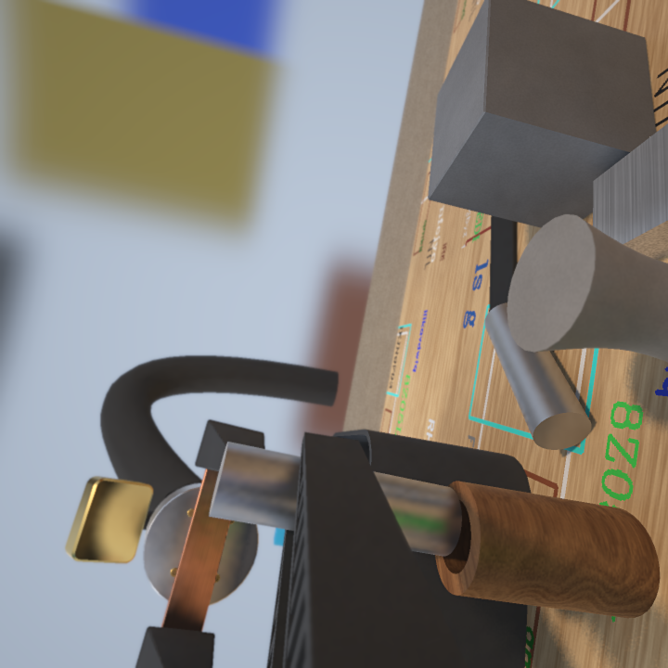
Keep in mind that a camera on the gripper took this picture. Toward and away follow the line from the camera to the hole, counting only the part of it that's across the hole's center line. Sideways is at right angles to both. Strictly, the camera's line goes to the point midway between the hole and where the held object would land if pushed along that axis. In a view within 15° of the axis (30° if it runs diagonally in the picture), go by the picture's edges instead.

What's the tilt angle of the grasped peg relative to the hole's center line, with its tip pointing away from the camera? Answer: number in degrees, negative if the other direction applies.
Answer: 6

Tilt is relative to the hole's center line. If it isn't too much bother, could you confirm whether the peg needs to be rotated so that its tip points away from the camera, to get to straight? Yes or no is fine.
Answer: No

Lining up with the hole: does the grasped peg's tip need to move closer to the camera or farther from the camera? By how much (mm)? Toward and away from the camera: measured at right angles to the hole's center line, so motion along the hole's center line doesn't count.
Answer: Closer, 5.5 mm

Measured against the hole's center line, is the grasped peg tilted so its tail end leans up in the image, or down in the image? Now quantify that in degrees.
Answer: Up, 2°

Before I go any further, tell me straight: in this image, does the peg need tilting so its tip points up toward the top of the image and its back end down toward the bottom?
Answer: Yes
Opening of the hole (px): (454, 535)
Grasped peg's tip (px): (444, 520)
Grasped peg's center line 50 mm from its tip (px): (291, 491)
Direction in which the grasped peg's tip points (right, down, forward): [0.95, 0.25, 0.20]
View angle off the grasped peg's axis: 61°
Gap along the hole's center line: 1.2 mm
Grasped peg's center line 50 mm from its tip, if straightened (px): (288, 496)
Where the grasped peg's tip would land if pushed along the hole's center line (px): (447, 520)
